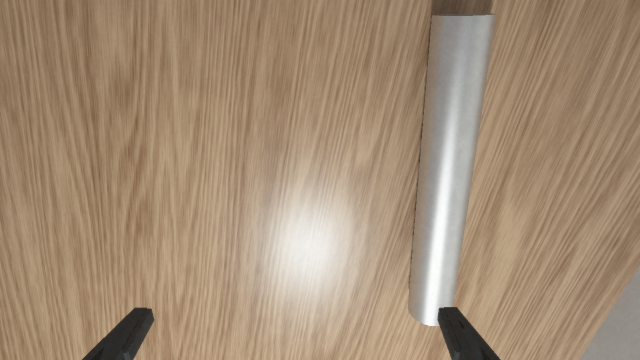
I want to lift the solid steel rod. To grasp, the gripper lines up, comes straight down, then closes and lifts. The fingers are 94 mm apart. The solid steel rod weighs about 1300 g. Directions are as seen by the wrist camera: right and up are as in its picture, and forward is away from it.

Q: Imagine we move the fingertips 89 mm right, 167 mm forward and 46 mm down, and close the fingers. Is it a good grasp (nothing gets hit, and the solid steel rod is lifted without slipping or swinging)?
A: No.

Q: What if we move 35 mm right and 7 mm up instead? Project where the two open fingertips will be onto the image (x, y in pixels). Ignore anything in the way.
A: (258, 293) and (542, 292)

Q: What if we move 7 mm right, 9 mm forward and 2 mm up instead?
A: (185, 298) and (450, 298)
